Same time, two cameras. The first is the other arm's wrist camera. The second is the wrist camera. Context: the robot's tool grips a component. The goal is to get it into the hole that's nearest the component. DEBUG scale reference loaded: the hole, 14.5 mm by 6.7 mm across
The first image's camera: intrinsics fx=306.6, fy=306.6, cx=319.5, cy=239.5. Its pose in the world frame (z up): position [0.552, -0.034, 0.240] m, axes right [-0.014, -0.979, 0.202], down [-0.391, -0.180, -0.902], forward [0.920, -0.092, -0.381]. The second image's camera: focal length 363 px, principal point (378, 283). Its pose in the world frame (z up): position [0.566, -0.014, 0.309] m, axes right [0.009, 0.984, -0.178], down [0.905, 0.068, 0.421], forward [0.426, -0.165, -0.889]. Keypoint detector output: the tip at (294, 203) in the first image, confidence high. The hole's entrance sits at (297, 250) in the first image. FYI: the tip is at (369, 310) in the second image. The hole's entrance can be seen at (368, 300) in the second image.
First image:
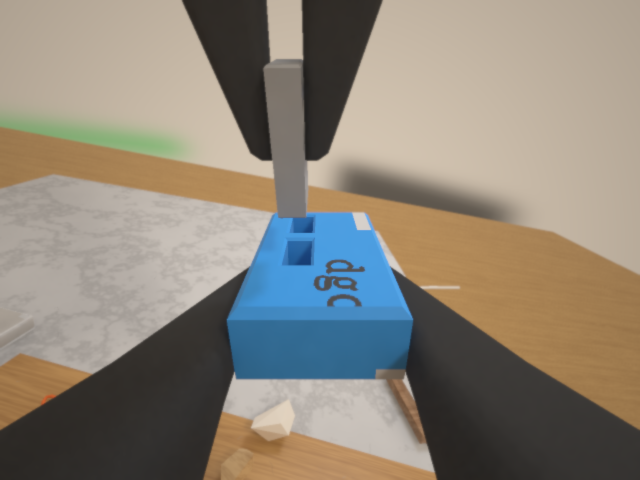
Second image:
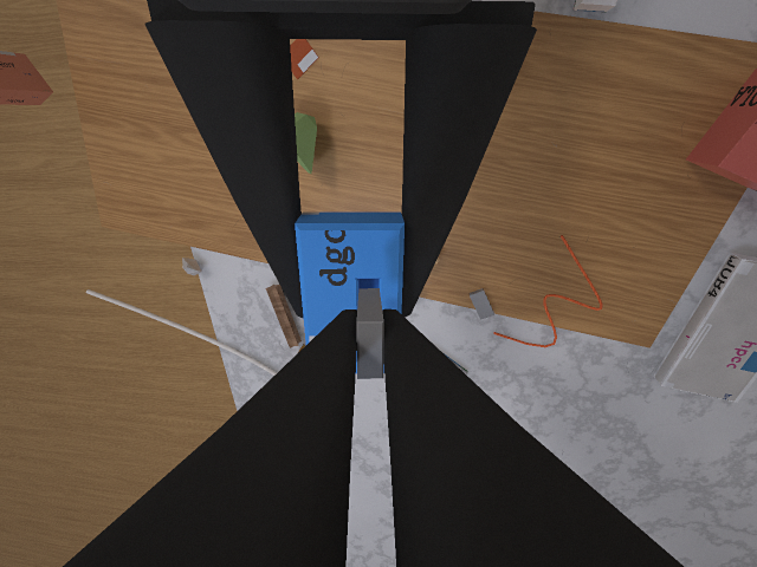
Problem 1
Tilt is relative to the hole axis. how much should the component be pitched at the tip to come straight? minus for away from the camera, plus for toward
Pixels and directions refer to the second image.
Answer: +10°

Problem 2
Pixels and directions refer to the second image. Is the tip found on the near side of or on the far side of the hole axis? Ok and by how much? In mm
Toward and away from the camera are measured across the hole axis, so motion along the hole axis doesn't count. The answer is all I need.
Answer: Near side, 3.2 mm

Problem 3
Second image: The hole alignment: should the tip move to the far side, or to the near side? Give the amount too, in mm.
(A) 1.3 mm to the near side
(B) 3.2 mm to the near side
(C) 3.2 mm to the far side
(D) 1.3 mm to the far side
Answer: C
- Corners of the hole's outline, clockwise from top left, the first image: (287, 238), (312, 238), (310, 263), (281, 263)
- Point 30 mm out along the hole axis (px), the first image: (293, 120)
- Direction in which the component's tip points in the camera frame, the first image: [0.01, 0.83, 0.56]
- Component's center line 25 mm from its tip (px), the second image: (370, 346)
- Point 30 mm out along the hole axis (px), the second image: (368, 355)
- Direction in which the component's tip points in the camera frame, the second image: [-0.03, -0.25, 0.97]
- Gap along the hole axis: 12.9 mm
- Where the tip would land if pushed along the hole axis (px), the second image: (369, 291)
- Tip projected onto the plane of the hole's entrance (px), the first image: (296, 255)
